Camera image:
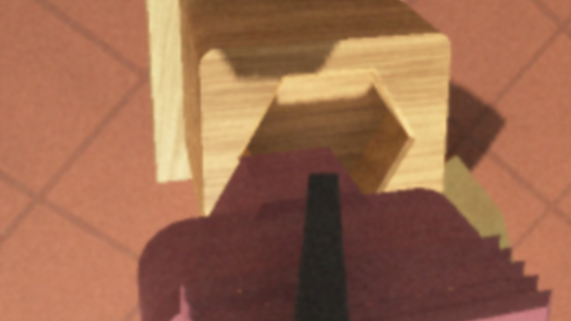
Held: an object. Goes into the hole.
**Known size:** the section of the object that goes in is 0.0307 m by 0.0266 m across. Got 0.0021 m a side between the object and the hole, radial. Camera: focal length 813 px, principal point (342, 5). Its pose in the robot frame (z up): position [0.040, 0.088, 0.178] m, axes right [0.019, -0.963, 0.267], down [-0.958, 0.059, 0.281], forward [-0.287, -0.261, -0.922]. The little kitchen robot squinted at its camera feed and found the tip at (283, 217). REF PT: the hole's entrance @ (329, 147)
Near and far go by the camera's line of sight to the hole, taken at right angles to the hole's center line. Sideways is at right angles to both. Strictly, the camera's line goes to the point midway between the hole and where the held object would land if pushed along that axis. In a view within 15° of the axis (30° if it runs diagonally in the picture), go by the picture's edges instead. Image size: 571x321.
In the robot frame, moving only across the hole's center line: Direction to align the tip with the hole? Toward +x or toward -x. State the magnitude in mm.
+x, 2.2 mm

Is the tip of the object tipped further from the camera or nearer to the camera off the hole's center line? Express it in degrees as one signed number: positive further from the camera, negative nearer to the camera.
0.5

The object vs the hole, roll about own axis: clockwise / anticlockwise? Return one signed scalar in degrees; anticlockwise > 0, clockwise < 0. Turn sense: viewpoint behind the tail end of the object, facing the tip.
-0.8

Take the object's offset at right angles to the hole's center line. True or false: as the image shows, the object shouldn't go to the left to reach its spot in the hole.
True

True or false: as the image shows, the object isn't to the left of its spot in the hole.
False

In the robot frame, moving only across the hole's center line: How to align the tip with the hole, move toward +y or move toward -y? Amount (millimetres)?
-y, 13.5 mm

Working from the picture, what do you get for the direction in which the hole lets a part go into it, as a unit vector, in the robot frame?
[0.00, 0.00, -1.00]

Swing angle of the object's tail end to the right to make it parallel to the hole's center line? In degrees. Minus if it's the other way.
-2.8
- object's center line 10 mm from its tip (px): (298, 247)
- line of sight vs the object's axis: 32.5°
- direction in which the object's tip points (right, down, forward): [-0.31, -0.25, 0.92]
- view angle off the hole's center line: 30.2°
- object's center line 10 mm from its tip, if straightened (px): (296, 248)
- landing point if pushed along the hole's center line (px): (263, 164)
